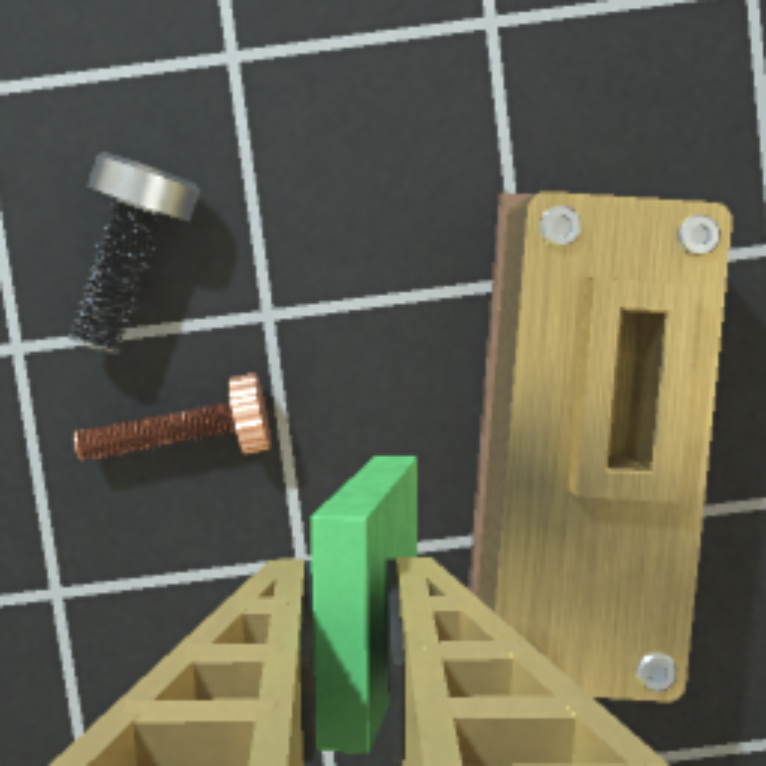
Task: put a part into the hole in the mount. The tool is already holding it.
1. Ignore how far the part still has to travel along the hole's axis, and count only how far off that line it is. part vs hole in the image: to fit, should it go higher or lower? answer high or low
high
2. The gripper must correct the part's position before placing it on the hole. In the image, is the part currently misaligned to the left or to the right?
To the left
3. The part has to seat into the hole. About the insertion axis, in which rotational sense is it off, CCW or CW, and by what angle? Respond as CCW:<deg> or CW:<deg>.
CCW:4
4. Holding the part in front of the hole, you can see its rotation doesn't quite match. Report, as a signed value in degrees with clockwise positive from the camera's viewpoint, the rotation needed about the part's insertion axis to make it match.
+4 degrees
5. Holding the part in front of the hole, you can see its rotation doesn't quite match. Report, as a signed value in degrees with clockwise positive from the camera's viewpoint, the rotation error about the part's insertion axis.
-4 degrees
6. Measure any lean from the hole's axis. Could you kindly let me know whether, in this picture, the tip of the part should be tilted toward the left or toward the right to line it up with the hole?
The tip should be tilted toward the left.
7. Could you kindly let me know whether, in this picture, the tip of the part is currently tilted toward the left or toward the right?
The tip is tilted toward the right.
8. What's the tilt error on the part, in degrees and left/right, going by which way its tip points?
10° right
